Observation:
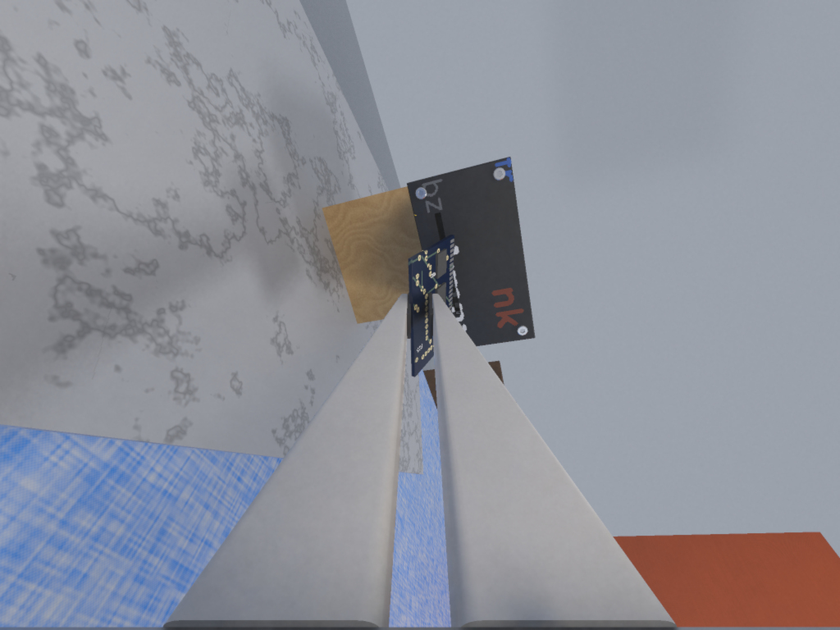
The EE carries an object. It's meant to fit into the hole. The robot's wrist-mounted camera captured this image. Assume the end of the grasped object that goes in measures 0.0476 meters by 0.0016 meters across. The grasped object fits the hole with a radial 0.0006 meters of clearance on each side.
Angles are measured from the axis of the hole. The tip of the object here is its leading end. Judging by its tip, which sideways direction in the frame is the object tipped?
Right
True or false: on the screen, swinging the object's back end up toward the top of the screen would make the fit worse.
False
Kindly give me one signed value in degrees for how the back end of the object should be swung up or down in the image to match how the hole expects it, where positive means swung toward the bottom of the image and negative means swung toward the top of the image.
-6°
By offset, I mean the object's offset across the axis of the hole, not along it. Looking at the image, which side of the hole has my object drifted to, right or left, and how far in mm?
Right, 2.2 mm
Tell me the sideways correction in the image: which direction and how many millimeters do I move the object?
Left, 2.2 mm
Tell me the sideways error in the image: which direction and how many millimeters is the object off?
Right, 2.2 mm
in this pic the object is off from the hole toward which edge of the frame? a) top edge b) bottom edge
b
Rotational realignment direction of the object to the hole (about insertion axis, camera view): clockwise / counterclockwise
counterclockwise
